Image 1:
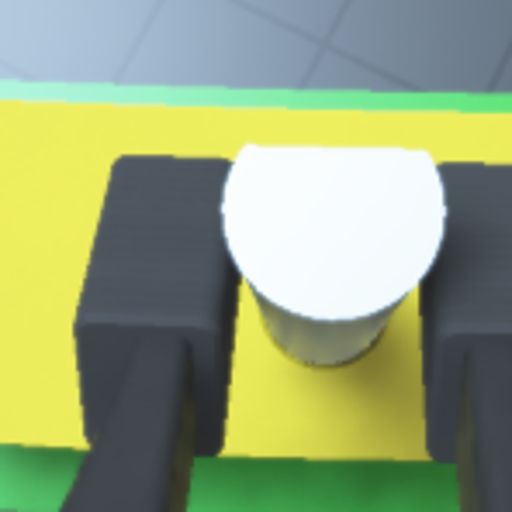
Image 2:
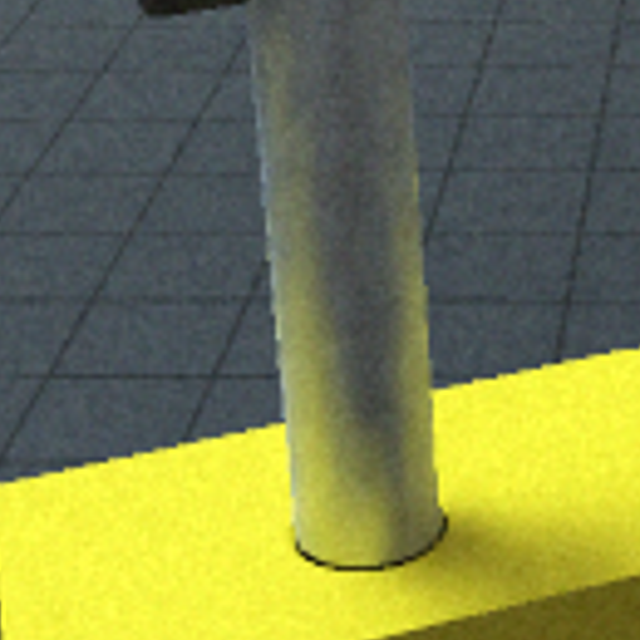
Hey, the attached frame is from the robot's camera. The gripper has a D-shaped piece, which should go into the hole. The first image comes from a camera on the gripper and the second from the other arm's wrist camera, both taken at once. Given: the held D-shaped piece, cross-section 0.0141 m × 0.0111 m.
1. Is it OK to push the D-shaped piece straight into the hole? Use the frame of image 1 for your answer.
Yes. It's lined up and straight, so push it straight in.

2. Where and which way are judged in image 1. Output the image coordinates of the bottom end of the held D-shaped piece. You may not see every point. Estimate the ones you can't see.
(324, 305)

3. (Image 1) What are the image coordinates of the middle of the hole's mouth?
(324, 304)

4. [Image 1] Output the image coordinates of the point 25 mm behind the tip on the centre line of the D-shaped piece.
(326, 286)

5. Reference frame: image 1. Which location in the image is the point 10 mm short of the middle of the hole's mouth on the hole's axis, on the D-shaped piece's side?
(324, 297)

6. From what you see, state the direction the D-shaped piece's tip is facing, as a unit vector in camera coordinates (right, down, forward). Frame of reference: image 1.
[0.01, 0.33, 0.94]

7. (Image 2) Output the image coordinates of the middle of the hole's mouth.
(367, 528)

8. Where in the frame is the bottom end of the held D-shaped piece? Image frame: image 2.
(367, 526)

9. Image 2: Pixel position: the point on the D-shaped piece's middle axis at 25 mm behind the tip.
(349, 294)

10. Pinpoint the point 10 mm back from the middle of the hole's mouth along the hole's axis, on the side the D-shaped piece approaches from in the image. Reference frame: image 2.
(360, 437)

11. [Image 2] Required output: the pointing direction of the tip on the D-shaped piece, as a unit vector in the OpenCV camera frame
[0.05, 0.92, 0.38]

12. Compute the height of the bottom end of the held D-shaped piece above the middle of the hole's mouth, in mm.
0.2

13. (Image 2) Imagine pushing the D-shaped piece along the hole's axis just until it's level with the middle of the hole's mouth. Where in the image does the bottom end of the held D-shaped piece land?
(367, 528)

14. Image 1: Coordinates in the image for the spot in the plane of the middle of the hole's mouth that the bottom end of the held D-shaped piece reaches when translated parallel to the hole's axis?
(324, 305)
